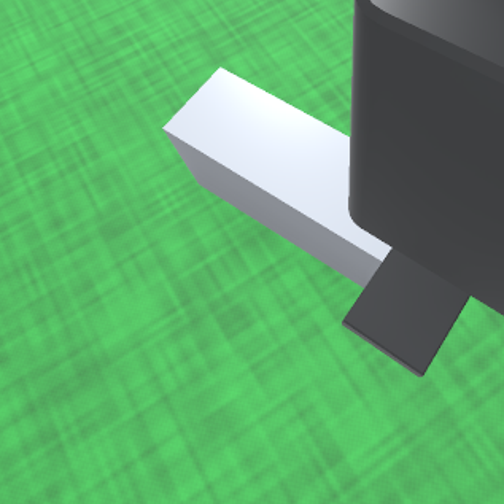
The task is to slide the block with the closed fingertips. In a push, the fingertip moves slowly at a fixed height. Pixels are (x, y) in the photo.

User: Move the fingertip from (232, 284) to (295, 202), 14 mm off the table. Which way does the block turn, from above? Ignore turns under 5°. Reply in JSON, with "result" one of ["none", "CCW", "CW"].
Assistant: {"result": "none"}
